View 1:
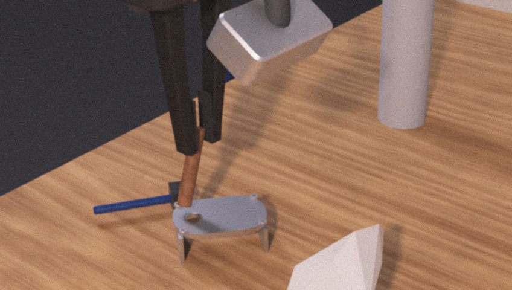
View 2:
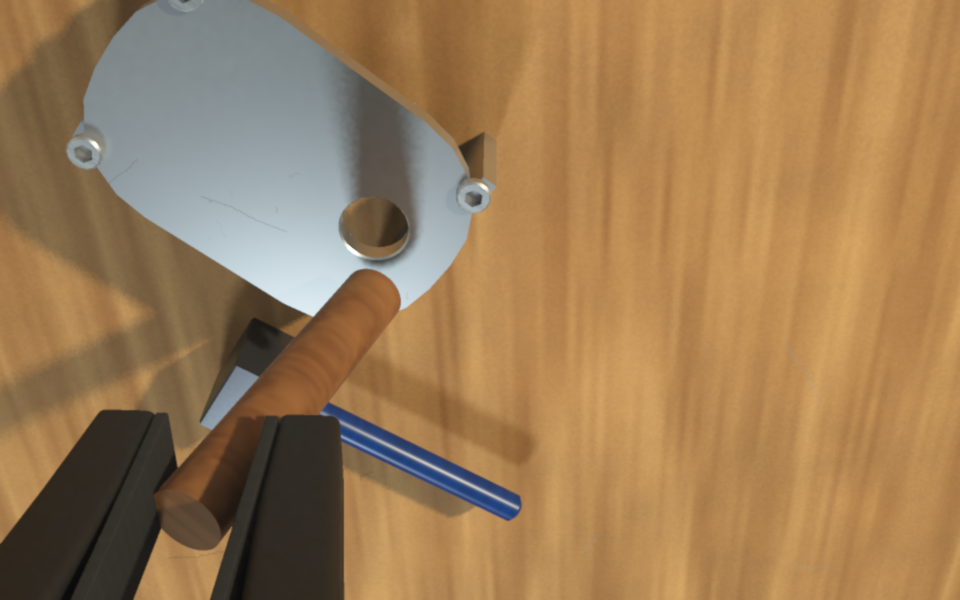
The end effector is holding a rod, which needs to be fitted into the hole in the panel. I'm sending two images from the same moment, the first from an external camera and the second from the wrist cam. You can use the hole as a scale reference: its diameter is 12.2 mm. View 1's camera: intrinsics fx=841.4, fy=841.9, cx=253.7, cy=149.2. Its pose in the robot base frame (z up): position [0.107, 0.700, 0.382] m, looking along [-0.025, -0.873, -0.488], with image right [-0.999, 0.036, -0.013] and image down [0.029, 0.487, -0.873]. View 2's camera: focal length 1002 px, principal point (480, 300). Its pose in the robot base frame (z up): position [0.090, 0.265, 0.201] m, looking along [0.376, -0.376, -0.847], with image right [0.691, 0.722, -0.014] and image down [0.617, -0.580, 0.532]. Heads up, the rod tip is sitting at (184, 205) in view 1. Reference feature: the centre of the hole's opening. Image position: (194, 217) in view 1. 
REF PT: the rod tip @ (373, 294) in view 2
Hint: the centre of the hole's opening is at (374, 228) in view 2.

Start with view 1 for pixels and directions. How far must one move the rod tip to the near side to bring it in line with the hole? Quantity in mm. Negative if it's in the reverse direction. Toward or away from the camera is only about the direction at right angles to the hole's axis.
+7.1
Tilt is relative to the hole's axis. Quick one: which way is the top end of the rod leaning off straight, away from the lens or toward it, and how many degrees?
Away from the lens, 14.5°
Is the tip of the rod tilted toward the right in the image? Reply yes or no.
no
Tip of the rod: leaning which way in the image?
Left
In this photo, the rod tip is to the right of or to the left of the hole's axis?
left
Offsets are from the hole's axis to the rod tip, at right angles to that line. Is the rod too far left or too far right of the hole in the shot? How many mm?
Left, 6.5 mm
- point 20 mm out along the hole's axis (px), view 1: (192, 194)
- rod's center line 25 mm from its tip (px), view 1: (190, 172)
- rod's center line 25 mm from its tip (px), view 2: (305, 376)
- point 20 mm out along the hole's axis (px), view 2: (361, 287)
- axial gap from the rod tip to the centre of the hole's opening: 6.8 mm
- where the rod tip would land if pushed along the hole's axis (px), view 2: (377, 275)
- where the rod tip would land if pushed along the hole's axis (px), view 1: (184, 212)
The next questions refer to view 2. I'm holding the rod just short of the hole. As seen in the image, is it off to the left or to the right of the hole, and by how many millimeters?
To the right, 2.2 mm
